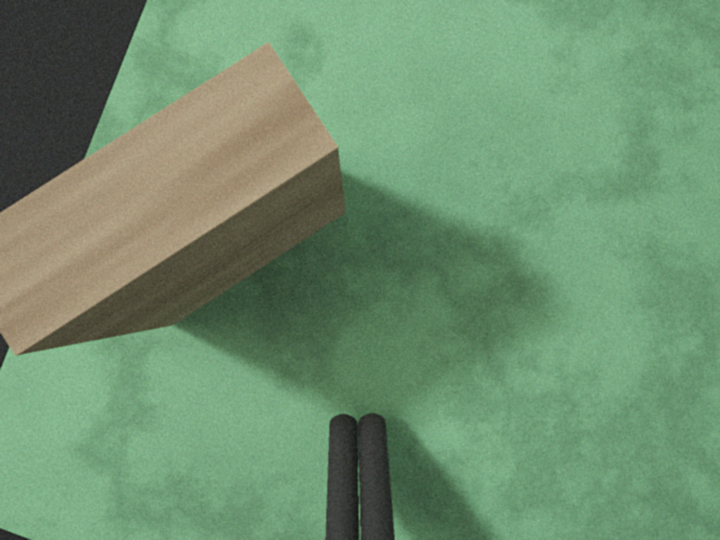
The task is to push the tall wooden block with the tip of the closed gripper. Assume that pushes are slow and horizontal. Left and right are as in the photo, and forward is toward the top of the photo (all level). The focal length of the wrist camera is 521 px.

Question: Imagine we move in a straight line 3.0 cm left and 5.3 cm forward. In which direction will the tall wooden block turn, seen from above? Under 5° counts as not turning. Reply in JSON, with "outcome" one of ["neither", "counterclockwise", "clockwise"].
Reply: {"outcome": "counterclockwise"}

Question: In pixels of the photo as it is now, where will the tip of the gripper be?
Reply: [250, 230]

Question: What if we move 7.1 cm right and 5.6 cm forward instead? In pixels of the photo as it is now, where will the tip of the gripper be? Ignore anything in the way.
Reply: [614, 222]

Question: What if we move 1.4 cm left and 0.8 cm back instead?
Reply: [305, 454]
